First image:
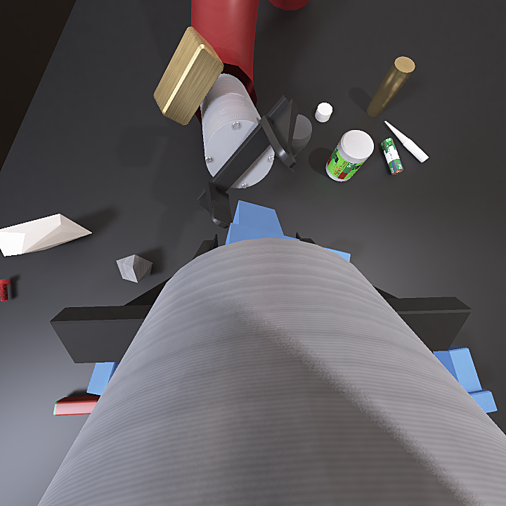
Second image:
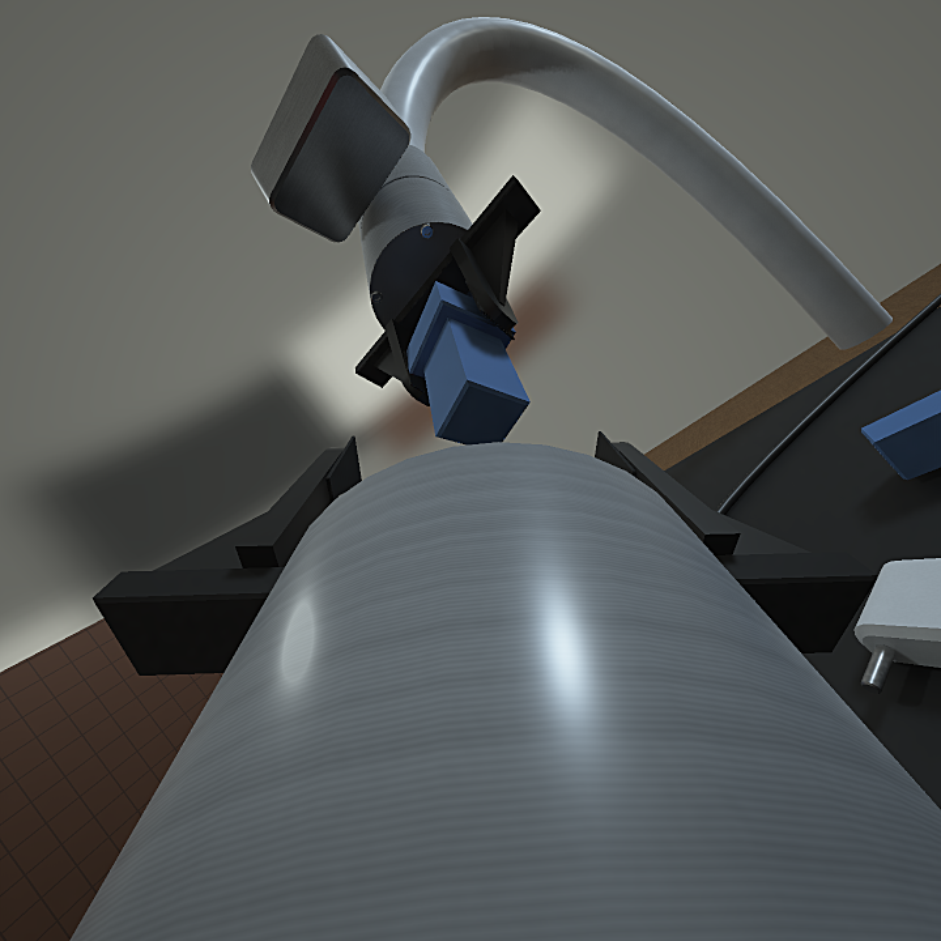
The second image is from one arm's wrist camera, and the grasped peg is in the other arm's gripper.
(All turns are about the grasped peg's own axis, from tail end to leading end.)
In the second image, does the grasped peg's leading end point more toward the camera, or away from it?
toward
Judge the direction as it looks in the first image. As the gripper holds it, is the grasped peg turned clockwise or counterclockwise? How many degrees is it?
clockwise, 17°
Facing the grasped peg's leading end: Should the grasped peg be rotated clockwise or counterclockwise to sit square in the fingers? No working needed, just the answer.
clockwise
